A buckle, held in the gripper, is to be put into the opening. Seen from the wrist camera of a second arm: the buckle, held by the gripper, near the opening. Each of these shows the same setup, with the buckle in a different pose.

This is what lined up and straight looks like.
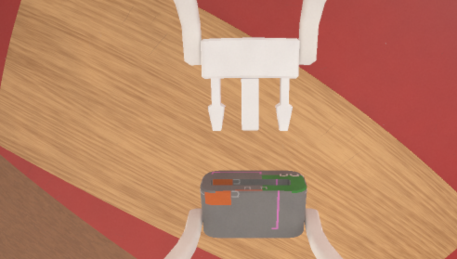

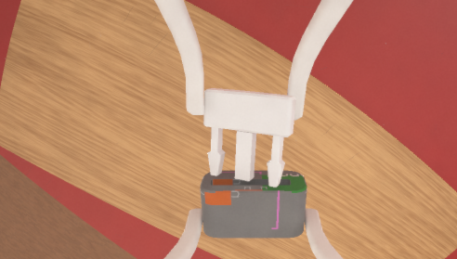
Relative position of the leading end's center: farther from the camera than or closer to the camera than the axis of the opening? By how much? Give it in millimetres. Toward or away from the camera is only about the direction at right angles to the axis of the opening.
1.7 mm closer

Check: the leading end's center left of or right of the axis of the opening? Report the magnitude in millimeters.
3.0 mm left

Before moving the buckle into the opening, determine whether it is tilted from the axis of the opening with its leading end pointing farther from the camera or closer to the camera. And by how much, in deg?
2° closer

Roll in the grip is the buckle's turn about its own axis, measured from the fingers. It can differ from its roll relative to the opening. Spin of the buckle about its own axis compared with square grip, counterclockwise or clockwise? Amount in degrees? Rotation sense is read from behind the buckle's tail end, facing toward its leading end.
21° clockwise

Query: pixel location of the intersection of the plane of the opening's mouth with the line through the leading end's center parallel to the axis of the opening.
(244,183)
